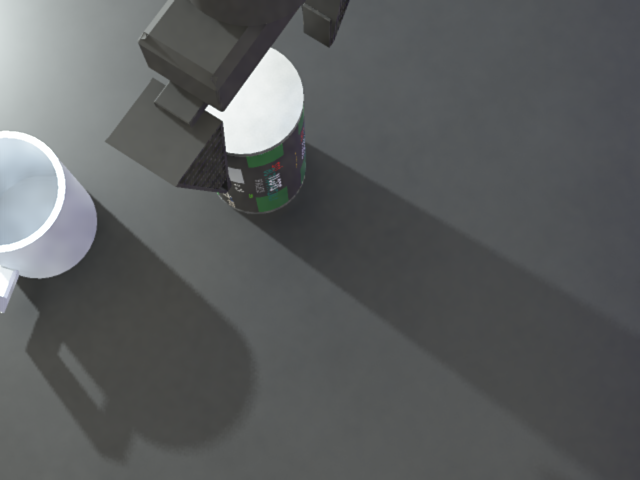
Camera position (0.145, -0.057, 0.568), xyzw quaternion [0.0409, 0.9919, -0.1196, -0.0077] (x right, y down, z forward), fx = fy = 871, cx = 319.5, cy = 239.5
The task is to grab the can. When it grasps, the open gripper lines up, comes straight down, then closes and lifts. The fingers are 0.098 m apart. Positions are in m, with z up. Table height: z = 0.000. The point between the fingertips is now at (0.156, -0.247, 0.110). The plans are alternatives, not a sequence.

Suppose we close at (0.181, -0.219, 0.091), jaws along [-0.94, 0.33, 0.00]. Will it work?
No.

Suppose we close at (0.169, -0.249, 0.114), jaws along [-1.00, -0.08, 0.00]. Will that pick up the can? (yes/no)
yes

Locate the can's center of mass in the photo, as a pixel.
(251, 136)

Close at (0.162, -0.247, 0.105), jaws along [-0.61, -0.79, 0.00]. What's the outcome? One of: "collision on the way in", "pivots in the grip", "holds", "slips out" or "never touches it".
holds

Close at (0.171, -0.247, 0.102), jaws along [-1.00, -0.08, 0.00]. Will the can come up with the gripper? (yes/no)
yes

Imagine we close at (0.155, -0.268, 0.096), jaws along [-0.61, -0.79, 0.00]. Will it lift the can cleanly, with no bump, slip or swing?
No.
